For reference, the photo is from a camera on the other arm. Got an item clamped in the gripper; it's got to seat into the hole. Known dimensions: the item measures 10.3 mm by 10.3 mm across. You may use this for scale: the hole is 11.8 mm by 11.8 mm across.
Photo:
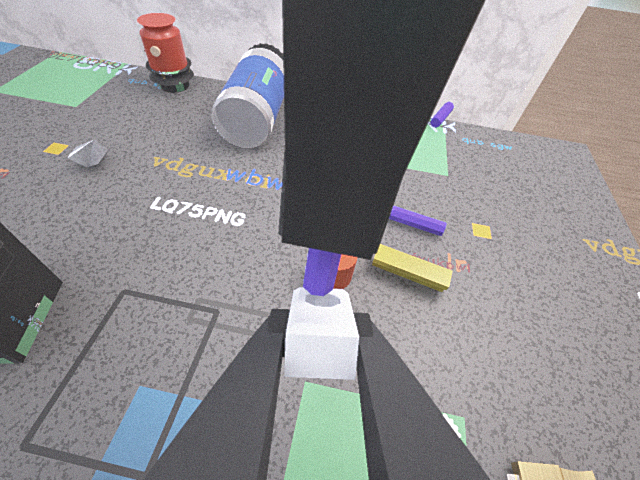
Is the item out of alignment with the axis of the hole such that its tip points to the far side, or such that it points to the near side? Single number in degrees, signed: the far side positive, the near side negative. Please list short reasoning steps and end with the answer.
If it were straight, the item would be seen about 70° from end-on
It's seen about 43° from end-on
Its rear end leans 70 - 43 = 27° to the near side, so its tip points to the far side
So: 27
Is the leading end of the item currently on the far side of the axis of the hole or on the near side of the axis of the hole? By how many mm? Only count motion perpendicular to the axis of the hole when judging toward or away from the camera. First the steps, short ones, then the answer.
Tip at (317, 285), hole at (322, 299)
Gap along the axis ≈ 3.6 mm
Pushed straight in, it lands at (317, 294)
Its miss has a component of 4.1 px to the far side
Scale that way ≈ 1.11 px/mm
Offset = 4.1 / 1.11 = 3.7 mm
So: Far side, 3.7 mm
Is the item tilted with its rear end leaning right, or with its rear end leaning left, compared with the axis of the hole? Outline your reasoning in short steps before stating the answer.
Tip at (317, 285)
10 mm back along its center line: (321, 264)
If it were straight, that would be at (319, 257)
The difference has a component of 3.0 px right
At about 2.98 px/mm, that's 3.0 / 2.98 = 1.0 mm
Its rear end leans asin(1.0 / 10) = 6° that way, so its tip points left
So: Right
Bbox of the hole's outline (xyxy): [305, 292, 340, 306]
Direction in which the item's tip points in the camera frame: [-0.14, 0.75, 0.65]
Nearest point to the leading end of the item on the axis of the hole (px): (323, 289)
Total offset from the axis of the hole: 4.2 mm
